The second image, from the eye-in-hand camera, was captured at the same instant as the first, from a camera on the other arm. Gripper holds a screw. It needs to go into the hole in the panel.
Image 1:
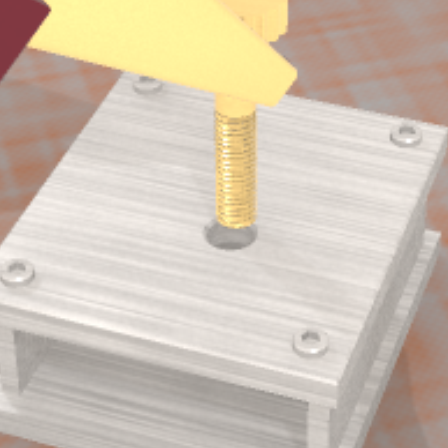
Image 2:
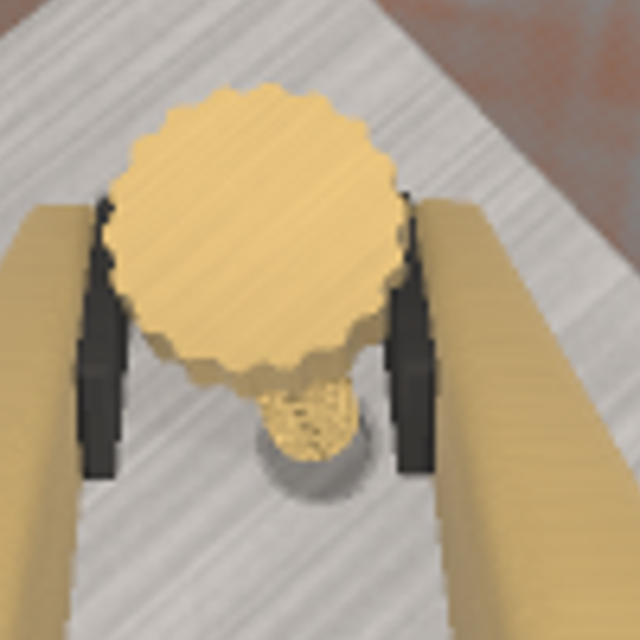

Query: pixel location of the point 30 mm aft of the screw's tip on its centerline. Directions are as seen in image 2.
(266, 264)
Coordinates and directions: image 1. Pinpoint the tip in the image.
(236, 218)
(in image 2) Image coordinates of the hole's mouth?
(318, 442)
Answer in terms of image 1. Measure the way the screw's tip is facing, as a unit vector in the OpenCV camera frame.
[0.00, 0.88, 0.48]
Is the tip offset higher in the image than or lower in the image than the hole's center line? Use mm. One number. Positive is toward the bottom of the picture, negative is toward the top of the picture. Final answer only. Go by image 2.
-1.3
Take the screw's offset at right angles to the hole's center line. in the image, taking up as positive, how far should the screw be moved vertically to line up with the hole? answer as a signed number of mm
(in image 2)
-1.3 mm
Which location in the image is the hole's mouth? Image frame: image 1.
(230, 232)
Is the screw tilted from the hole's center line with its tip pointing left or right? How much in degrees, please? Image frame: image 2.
right, 6°
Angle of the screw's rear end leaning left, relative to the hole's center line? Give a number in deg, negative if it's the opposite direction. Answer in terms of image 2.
6
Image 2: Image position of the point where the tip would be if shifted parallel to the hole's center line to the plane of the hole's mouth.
(311, 422)
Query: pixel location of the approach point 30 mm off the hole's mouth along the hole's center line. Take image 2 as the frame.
(335, 331)
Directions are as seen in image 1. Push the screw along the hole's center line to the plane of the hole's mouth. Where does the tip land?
(236, 227)
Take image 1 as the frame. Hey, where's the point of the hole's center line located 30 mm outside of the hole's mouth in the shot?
(228, 62)
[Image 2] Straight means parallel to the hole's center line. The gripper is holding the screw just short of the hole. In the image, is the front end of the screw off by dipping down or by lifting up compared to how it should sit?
down
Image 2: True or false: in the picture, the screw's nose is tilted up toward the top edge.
False
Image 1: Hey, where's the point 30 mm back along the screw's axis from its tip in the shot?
(234, 34)
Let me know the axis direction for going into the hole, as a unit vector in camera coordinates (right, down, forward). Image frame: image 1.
[0.00, 0.82, 0.58]
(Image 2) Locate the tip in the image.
(312, 417)
